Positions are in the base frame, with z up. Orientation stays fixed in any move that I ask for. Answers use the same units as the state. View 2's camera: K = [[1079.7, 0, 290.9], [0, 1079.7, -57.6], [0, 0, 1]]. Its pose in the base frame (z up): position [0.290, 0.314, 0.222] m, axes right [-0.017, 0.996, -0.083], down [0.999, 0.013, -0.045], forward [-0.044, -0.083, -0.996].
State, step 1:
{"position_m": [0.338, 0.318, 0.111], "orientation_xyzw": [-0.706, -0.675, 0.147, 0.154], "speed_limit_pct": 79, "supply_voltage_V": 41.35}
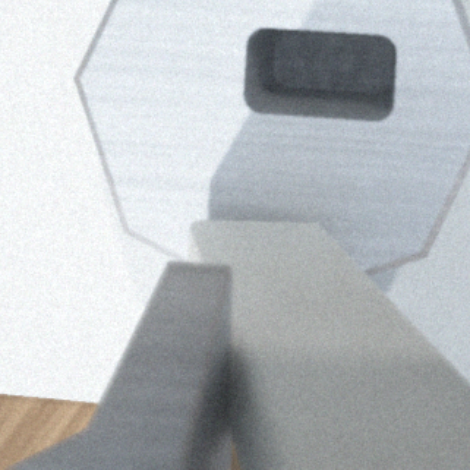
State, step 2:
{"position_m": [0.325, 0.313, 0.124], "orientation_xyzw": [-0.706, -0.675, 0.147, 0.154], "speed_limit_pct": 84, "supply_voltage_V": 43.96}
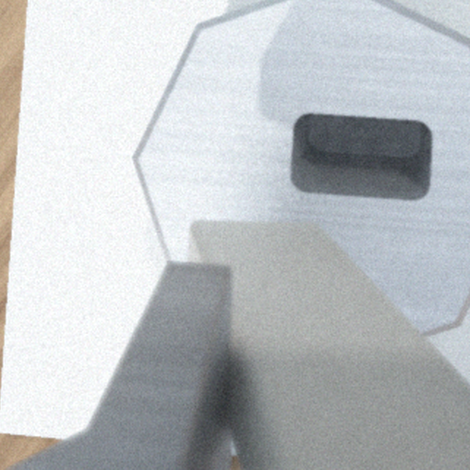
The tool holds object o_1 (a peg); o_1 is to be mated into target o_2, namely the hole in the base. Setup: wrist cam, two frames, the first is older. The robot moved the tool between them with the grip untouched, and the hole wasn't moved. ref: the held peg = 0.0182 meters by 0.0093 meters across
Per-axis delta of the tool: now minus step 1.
[-0.013, -0.005, 0.013]
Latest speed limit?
84%
